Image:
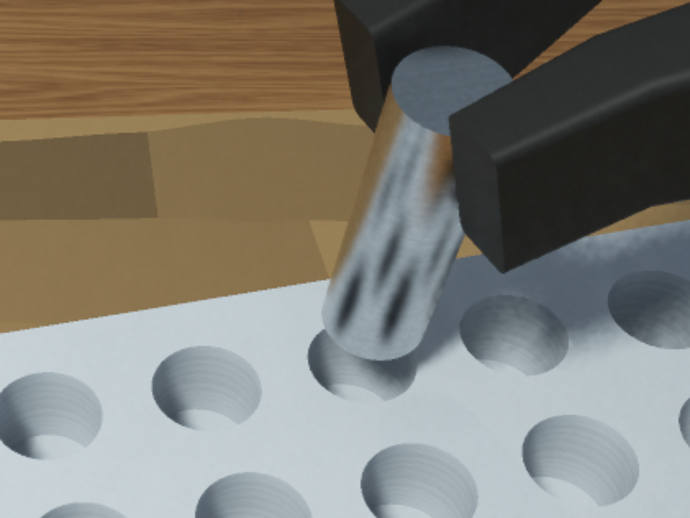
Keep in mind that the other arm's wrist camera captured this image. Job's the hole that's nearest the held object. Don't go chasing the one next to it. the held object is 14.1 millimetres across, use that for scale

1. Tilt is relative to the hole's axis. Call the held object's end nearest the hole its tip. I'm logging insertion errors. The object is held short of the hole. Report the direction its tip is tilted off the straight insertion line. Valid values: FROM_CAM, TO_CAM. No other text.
FROM_CAM
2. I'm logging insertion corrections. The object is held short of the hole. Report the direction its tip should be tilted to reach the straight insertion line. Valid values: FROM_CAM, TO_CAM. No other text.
TO_CAM
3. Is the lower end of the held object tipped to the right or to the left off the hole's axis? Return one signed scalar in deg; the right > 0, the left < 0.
-3
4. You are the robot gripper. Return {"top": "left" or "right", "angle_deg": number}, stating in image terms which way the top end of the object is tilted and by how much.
{"top": "right", "angle_deg": 3}
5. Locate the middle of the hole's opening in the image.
[362, 360]
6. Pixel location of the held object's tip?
[373, 317]
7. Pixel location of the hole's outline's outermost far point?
[372, 321]
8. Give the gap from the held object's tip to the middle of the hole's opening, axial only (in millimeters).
8.9 mm
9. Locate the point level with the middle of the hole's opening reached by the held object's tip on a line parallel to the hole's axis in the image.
[362, 360]
